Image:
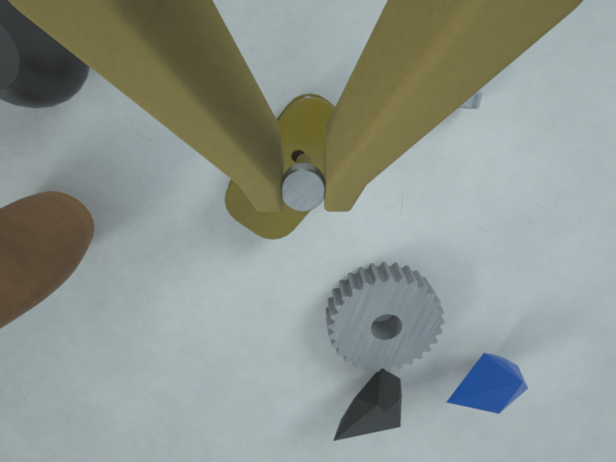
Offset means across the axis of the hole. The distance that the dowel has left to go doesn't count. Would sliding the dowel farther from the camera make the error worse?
No
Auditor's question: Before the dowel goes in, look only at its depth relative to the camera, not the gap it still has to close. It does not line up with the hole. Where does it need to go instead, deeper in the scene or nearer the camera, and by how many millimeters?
Deeper in the scene, 2.6 mm
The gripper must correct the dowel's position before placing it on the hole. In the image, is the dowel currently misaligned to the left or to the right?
To the right
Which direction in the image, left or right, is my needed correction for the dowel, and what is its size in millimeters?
Left, 2.0 mm
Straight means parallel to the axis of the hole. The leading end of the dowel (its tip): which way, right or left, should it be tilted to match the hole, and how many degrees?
Left, 3°
